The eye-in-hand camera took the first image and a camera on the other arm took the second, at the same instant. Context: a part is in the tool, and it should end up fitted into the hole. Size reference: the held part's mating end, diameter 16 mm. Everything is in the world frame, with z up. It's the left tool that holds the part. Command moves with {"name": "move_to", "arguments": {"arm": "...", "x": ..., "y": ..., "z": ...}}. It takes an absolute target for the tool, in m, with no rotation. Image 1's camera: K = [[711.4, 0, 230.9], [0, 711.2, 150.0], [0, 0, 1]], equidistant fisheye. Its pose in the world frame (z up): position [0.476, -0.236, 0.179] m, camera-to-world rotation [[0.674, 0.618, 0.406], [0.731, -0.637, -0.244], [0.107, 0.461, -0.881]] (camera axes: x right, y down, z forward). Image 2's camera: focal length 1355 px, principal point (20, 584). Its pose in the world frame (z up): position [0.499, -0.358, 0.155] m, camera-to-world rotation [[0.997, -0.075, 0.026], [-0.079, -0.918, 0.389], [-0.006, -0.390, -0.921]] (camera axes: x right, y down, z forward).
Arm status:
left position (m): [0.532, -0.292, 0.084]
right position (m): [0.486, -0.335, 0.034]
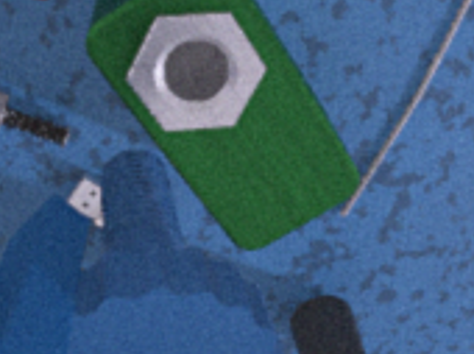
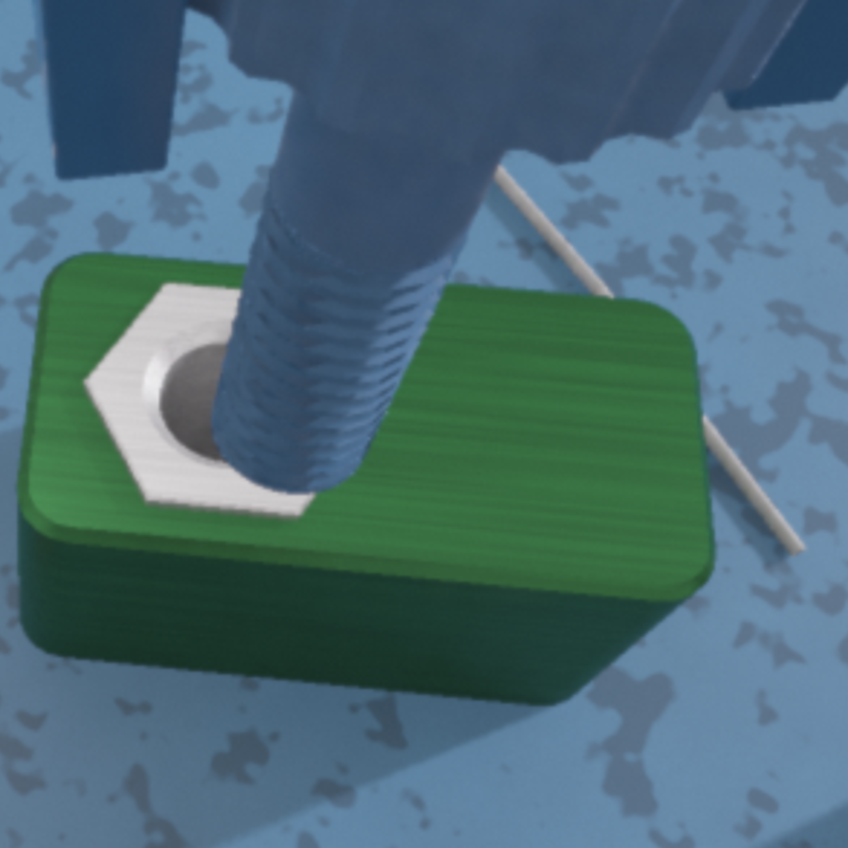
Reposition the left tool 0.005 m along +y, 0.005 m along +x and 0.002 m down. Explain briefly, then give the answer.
Now at [0.532, -0.292, 0.084]
Move by [0.005, 0.005, -0.002]
x: 0.532 + 0.005 = 0.537
y: -0.292 + 0.005 = -0.287
z: 0.084 - 0.002 = 0.082
=> {"name": "move_to", "arguments": {"arm": "left", "x": 0.537, "y": -0.287, "z": 0.082}}
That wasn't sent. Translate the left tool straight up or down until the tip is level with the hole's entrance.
{"name": "move_to", "arguments": {"arm": "left", "x": 0.532, "y": -0.292, "z": 0.056}}
